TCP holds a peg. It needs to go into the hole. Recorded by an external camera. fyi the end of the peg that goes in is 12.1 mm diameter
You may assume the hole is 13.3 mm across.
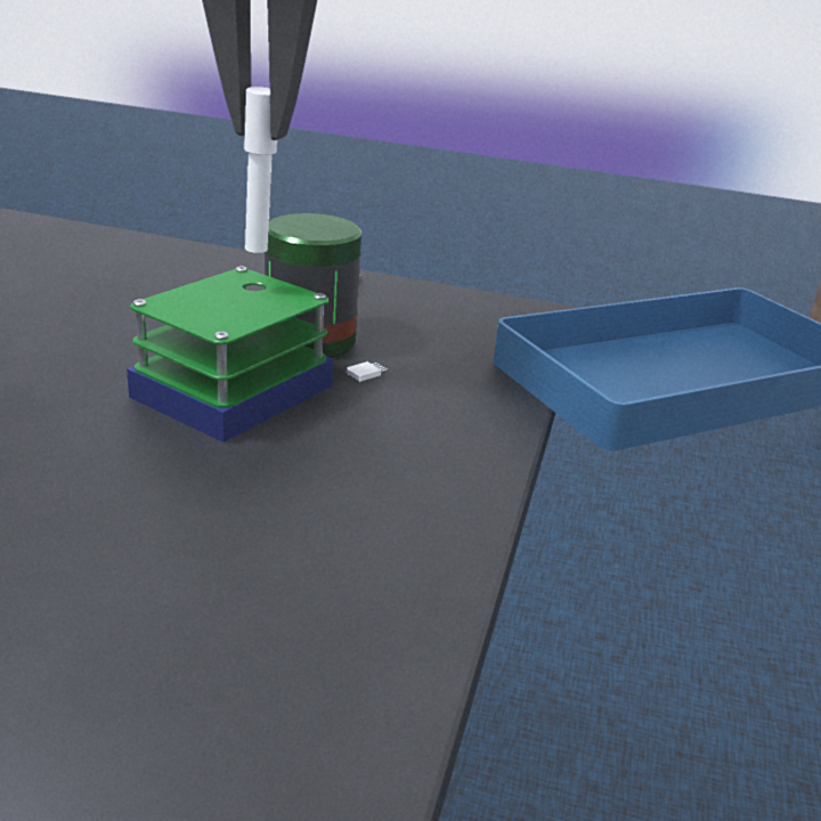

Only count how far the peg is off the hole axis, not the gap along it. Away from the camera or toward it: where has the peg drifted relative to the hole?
Toward it
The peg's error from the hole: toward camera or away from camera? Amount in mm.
Toward camera, 6.4 mm.
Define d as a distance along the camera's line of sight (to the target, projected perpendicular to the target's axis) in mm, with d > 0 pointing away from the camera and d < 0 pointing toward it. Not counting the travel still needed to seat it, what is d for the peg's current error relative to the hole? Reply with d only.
-6.4
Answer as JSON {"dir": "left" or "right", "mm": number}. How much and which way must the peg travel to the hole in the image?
{"dir": "left", "mm": 1.0}
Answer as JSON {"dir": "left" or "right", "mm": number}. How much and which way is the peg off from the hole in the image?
{"dir": "right", "mm": 1.0}
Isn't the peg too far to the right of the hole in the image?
Yes
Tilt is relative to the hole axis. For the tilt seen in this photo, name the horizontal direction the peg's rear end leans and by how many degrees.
Right, 2°
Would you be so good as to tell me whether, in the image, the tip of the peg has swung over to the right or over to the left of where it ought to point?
It has swung 2° over to the left.
